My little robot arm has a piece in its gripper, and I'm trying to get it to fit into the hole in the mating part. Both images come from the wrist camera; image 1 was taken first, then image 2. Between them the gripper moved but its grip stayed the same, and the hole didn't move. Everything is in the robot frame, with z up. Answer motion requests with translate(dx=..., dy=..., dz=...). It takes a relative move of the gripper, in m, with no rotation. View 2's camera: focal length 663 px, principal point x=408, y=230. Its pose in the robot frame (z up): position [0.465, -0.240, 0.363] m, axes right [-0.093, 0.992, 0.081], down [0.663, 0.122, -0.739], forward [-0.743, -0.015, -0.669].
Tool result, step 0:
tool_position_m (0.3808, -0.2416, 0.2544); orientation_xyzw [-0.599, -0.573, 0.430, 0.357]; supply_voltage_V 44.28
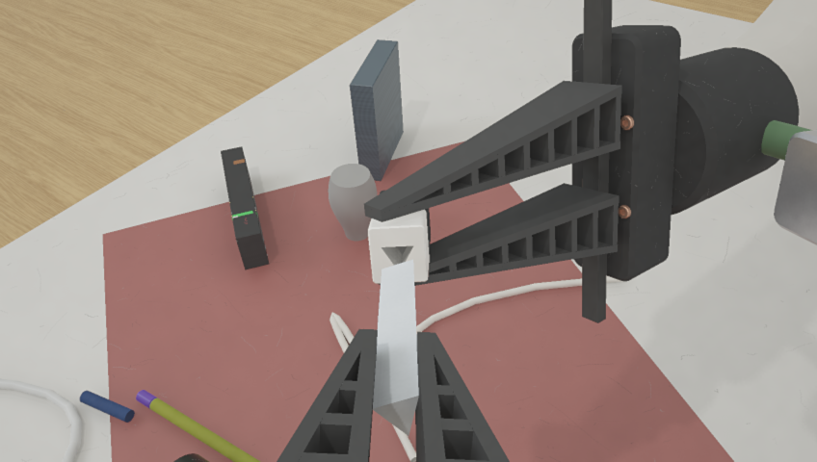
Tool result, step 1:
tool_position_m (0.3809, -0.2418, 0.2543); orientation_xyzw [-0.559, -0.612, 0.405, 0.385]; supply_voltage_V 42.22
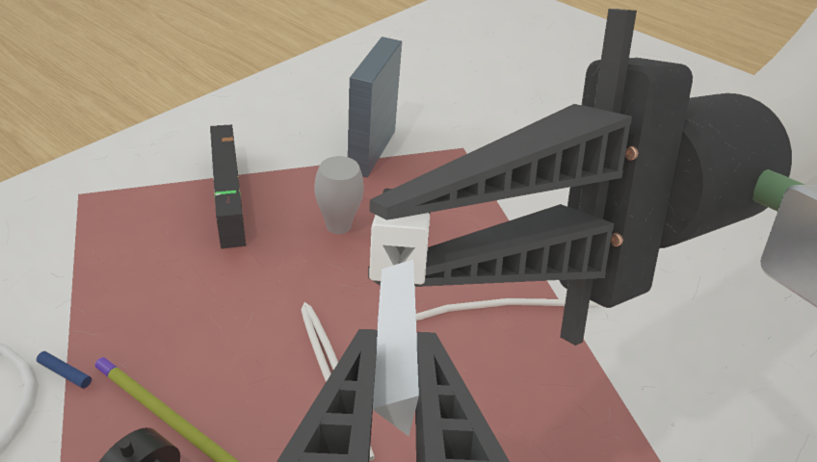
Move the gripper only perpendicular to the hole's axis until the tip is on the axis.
translate(dx=-0.0001, dy=-0.0014, dz=0.0002)
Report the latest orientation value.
[-0.559, -0.612, 0.405, 0.385]
